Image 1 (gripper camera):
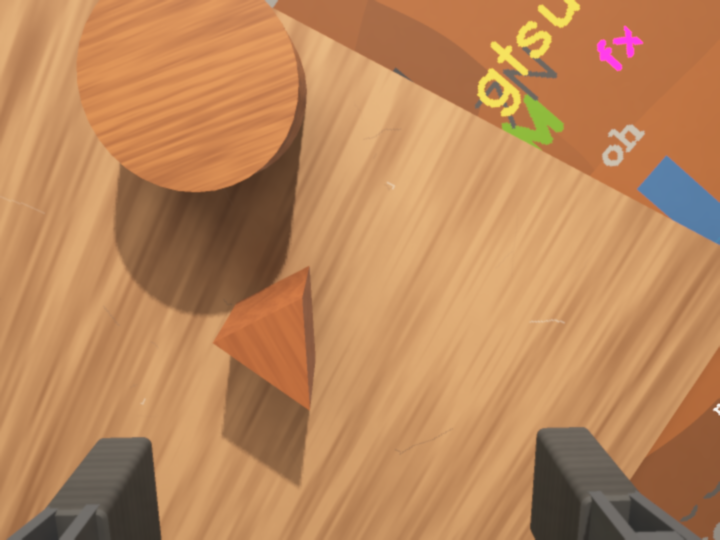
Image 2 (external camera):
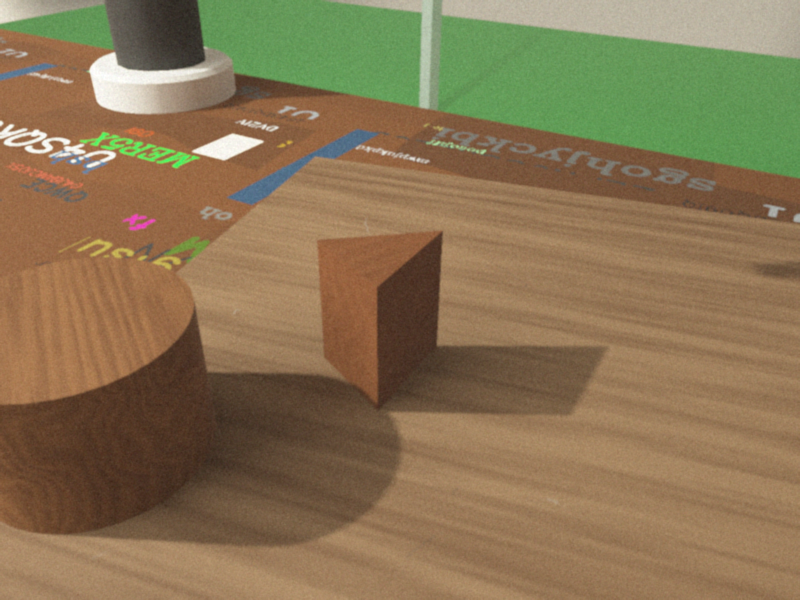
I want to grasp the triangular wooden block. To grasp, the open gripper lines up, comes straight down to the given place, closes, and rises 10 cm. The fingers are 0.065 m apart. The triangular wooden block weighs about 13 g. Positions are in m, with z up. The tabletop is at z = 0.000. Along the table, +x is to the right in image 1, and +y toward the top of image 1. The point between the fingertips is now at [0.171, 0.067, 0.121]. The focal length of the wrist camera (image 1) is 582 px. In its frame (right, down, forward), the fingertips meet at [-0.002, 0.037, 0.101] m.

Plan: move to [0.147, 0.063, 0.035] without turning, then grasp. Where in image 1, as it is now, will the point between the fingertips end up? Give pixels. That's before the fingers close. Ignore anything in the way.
[267, 336]

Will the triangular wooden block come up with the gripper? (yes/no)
yes

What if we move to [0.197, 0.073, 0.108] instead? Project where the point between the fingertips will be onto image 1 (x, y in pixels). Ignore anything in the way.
[478, 414]
